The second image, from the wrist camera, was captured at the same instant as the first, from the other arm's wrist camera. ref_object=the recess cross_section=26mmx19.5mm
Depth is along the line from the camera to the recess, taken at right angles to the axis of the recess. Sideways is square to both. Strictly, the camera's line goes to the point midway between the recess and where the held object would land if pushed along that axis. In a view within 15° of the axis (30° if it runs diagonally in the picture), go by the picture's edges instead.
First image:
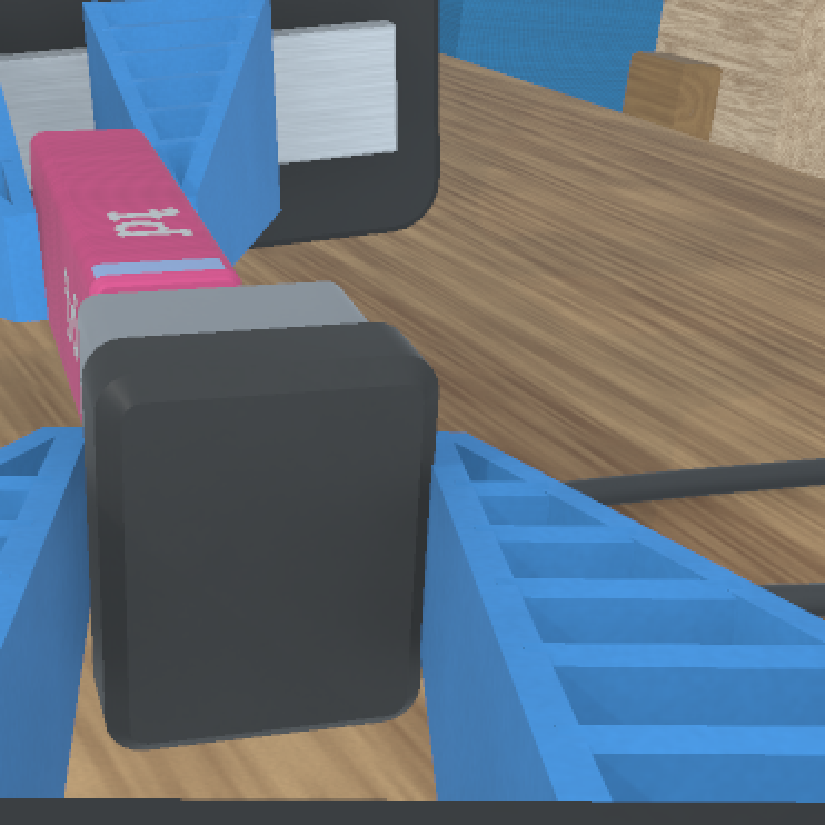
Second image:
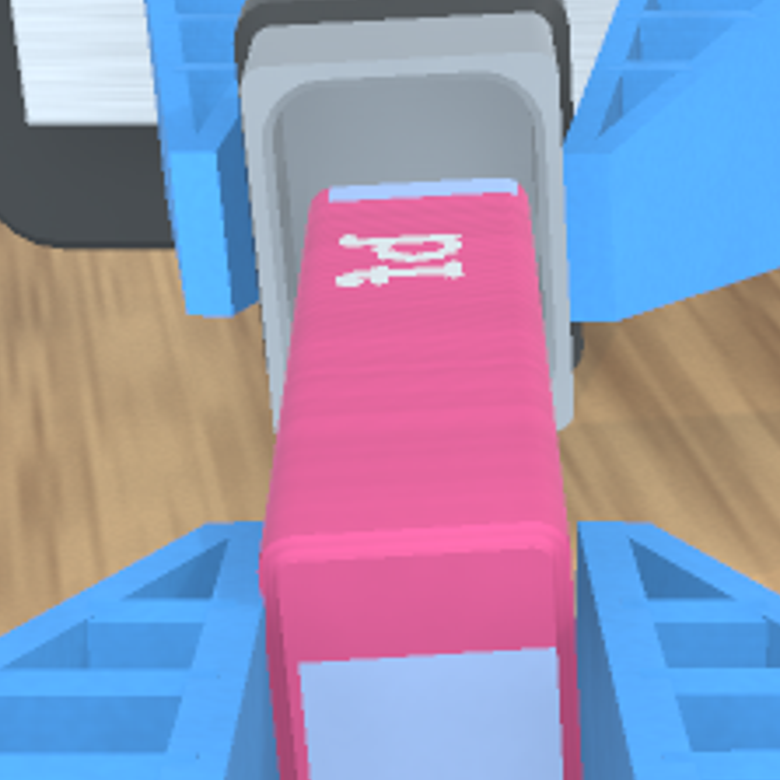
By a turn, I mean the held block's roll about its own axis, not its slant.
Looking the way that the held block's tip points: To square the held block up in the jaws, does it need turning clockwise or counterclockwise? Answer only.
clockwise
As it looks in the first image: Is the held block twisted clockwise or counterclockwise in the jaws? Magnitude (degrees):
clockwise, 4°
